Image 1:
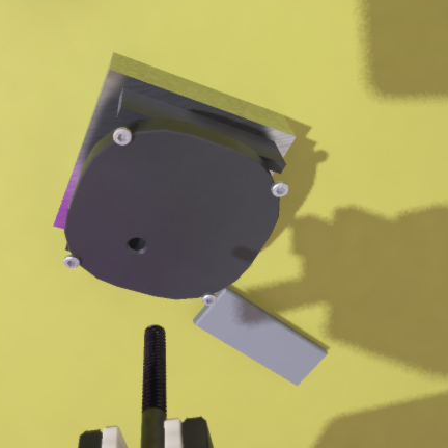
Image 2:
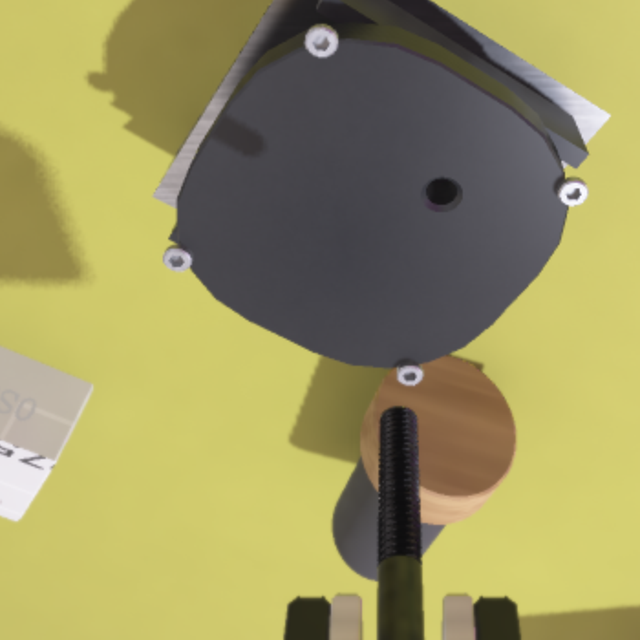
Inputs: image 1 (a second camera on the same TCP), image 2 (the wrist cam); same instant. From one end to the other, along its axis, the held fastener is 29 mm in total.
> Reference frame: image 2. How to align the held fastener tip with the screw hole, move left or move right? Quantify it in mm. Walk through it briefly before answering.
Tip at (398, 417), screw hole at (441, 194)
Gap along the axis ≈ 31.4 mm
Pushed straight in, it lands at (400, 236)
Its miss has a component of 43.0 px left
Scale that way ≈ 7.19 px/mm
Offset = 43.0 / 7.19 = 6.0 mm
So: Right, 6.0 mm

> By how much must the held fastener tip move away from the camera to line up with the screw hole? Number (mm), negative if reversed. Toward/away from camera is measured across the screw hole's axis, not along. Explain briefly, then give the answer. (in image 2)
Image 2: tip at (398, 417), screw hole at (441, 194)
Image 1: tip at (155, 331), screw hole at (137, 246)
Let g be the gap along the axis, d the offset away from image 2's camera, and s the offset to the right in image 2
s ≈ -6.0 mm
In image 2 it looks 22.6 mm out along the axis: 0.55 g + 0.83 d + 0.04 s = 22.6
In image 1 it looks 15.3 mm out along the axis: 0.68 g - 0.7 d + 0.21 s = 15.3
Solving: g = 31.3 mm, d = 6.8 mm
So: -6.8

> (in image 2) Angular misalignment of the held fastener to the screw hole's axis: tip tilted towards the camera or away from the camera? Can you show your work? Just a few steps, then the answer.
If it were straight, the held fastener would be seen about 49° from end-on
It's seen about 51° from end-on
Its rear end leans 51 - 49 = 2° away from the camera, so its tip points towards the camera
So: Towards
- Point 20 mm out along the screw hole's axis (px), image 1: (135, 310)
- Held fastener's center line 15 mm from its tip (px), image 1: (154, 413)
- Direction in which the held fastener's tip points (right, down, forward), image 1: [0.02, -0.44, 0.90]
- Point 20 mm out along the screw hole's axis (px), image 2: (449, 292)
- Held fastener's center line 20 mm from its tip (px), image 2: (400, 627)
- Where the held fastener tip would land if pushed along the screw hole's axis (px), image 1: (153, 221)
